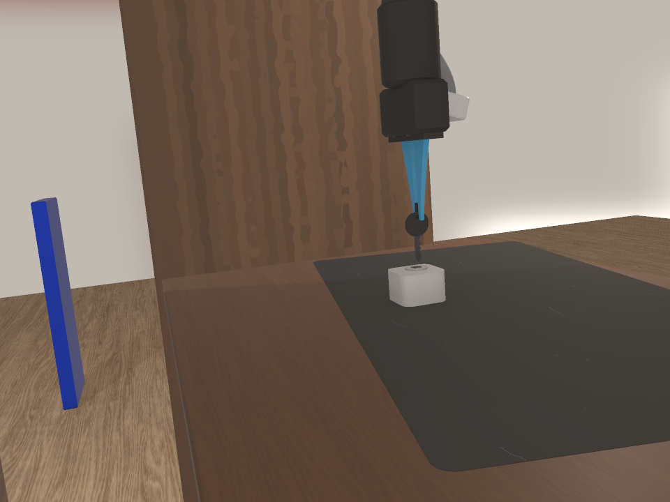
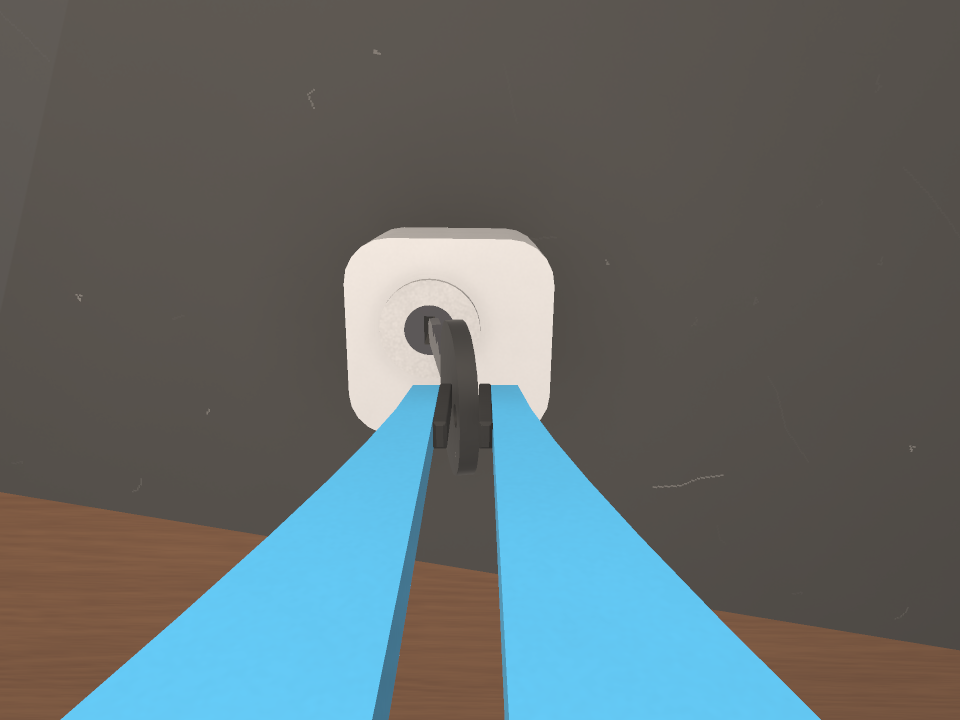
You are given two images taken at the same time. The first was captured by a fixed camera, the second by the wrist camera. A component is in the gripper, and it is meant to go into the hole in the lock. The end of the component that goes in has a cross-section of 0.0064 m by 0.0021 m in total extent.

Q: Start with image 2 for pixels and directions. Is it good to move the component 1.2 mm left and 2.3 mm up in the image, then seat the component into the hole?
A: No. That move goes the wrong way. Swing the component's rear end 10° left and 4° up in the image, pivoting on its leading end. Move the component 1.2 mm left and 2.3 mm down in the image. Then push it straight in.
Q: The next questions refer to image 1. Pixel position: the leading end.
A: (418, 261)
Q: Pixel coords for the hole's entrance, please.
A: (416, 267)
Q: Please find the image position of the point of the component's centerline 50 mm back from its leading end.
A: (416, 216)
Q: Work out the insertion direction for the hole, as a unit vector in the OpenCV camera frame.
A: [0.08, 0.98, 0.16]
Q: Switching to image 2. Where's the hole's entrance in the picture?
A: (429, 330)
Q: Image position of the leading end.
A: (432, 326)
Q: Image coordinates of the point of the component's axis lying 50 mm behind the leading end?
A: (464, 415)
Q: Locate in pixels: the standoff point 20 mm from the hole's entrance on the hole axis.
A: (422, 352)
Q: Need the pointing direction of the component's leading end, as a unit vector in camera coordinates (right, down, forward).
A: [-0.17, -0.33, 0.93]
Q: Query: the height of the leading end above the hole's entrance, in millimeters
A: 6.3 mm
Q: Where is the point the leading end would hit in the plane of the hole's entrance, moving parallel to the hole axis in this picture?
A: (434, 321)
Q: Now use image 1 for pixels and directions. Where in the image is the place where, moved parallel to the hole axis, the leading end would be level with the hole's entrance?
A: (418, 267)
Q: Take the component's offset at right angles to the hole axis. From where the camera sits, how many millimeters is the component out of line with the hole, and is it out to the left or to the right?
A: 2.6 mm, to the right
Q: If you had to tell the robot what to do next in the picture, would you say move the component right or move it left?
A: I'd say move it left.
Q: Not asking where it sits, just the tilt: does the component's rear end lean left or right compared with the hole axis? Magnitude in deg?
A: Right, 1°
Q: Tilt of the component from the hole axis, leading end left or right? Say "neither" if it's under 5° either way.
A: neither
